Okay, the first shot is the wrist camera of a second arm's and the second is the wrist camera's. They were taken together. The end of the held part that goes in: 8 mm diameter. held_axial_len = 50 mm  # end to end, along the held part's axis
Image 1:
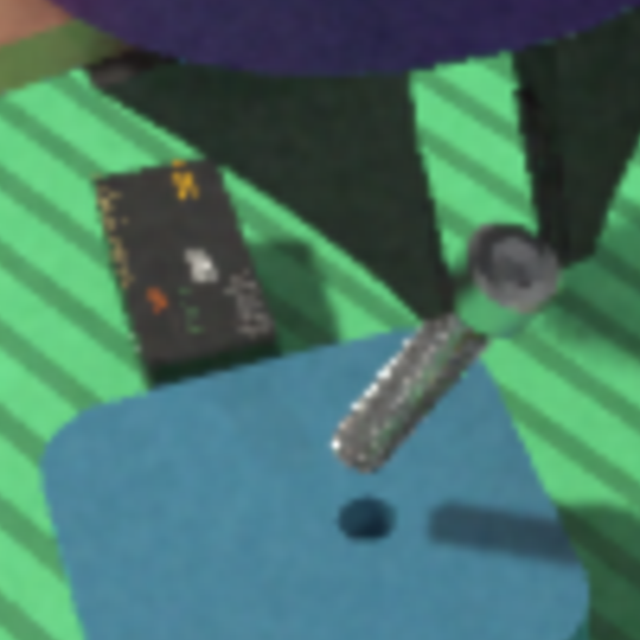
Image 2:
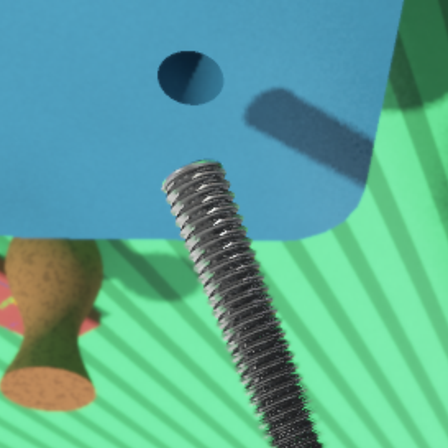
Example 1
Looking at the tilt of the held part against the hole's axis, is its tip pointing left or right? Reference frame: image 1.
Left

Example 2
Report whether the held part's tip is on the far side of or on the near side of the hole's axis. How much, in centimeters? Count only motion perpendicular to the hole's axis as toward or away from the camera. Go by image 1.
0.0 cm

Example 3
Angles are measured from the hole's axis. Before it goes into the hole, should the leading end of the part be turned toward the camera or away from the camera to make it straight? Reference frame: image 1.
toward

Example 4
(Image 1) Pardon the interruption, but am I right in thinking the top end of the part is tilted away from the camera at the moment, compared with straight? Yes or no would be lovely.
No
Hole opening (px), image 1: [367, 519]
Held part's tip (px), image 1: [359, 448]
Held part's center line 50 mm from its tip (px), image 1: [517, 263]
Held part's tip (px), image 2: [191, 174]
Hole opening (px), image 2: [190, 79]
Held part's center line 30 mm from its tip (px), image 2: [284, 411]
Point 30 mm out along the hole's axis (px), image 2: [192, 284]
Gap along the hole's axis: 1.5 cm
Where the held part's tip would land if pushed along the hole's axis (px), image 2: [190, 79]
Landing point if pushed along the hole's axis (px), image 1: [367, 519]

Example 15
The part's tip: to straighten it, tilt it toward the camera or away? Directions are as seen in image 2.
Away, by 21°.

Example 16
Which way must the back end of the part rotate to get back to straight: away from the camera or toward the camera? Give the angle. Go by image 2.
Toward the camera, 21°
